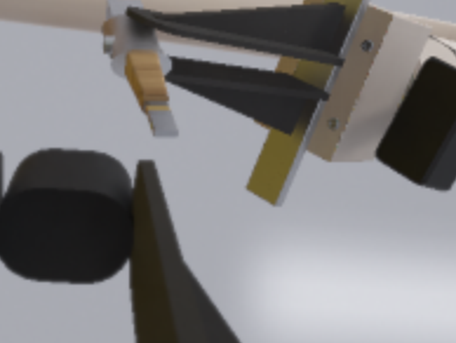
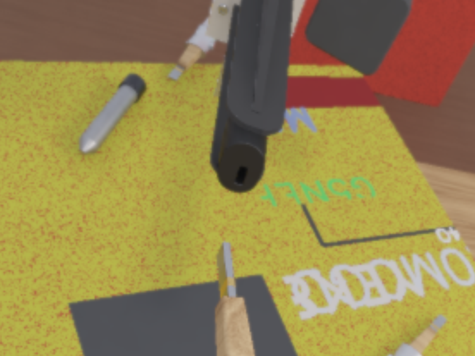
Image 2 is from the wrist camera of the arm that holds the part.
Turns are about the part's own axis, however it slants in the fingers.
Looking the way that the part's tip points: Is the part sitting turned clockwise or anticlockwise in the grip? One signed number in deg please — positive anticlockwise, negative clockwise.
-18
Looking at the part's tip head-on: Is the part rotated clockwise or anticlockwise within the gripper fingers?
anticlockwise
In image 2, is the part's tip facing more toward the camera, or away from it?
away
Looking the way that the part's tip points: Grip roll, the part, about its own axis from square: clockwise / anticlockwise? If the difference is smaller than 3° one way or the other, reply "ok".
clockwise
